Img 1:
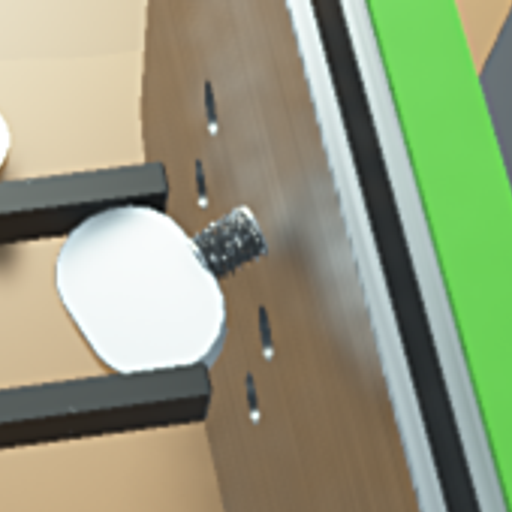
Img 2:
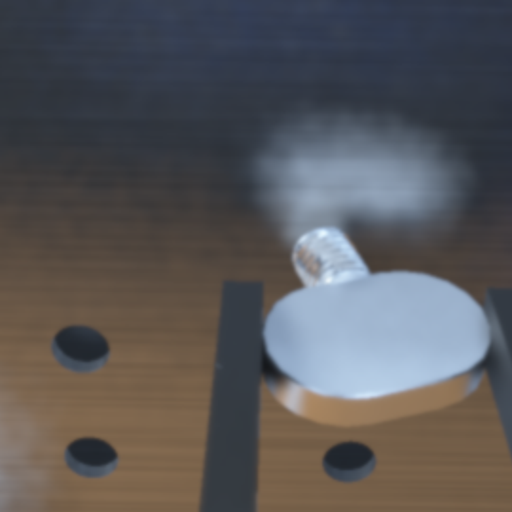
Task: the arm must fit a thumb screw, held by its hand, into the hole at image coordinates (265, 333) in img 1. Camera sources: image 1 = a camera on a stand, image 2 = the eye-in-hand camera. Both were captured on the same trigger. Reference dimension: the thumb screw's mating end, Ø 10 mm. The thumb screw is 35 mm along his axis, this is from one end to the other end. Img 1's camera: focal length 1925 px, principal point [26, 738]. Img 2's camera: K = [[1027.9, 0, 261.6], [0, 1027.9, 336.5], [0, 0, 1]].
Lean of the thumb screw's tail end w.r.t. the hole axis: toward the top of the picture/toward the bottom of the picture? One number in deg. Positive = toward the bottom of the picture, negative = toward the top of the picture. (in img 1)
+21
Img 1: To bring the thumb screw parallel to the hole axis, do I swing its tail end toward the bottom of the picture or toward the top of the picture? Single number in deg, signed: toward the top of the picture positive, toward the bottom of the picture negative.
+21
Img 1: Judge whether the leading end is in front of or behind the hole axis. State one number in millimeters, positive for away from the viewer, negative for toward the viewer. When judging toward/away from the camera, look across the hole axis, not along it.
-15.3
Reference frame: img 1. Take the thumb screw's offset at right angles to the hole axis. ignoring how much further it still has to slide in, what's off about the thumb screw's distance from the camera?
it's too close
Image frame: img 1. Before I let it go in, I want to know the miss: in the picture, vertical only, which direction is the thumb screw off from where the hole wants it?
Up
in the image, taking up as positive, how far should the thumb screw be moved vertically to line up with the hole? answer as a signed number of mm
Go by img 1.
-17.9 mm
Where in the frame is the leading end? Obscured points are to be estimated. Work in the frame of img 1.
[254, 230]
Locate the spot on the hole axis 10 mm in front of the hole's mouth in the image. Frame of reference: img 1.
[211, 342]
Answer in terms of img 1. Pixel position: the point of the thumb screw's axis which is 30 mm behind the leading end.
[105, 320]
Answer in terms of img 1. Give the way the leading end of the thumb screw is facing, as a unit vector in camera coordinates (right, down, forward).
[0.86, -0.51, -0.02]
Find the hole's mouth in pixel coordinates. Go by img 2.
[358, 354]
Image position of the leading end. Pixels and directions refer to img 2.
[320, 250]
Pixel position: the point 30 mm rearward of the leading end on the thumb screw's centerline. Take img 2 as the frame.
[394, 377]
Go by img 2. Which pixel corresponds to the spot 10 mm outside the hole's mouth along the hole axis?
[362, 388]
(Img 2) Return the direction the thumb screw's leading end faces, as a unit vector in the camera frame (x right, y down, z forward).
[-0.32, -0.66, 0.68]
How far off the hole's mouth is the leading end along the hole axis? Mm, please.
2.4 mm
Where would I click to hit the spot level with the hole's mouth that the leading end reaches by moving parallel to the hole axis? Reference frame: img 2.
[319, 243]
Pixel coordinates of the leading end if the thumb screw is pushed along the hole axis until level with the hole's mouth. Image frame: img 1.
[268, 228]
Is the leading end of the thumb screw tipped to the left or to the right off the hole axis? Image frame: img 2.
left
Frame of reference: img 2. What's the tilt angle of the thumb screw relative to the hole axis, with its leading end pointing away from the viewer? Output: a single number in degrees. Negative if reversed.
-13
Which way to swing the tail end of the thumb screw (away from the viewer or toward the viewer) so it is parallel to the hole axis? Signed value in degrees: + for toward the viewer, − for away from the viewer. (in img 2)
+13
